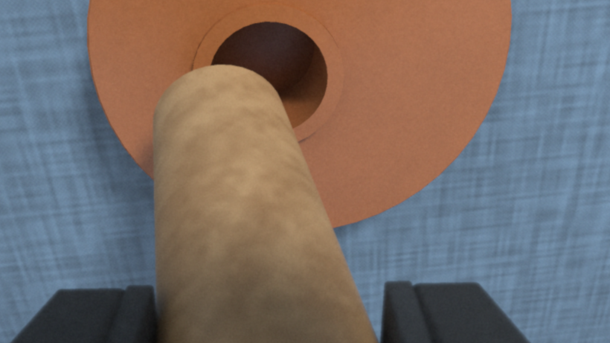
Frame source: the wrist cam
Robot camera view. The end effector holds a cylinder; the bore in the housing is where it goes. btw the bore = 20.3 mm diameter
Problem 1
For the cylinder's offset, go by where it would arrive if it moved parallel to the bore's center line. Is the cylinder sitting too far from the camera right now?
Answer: Yes
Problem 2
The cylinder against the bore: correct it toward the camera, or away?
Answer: toward the camera
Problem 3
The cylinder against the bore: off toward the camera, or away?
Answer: away
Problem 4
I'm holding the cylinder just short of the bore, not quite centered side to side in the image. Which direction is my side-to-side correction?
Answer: Rightward.
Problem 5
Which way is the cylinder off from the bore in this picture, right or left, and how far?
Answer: Left, 8.2 mm
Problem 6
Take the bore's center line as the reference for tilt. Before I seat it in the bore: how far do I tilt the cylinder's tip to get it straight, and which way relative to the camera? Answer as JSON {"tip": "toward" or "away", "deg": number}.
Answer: {"tip": "away", "deg": 7}
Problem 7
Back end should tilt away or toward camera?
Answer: toward
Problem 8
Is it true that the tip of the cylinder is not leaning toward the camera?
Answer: No
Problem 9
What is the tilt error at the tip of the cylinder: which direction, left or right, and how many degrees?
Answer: Left, 7°
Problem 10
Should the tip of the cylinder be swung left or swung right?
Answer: It should be swung right.
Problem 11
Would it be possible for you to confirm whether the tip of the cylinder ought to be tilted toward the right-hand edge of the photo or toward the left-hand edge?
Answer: It ought to be tilted toward the right-hand edge.
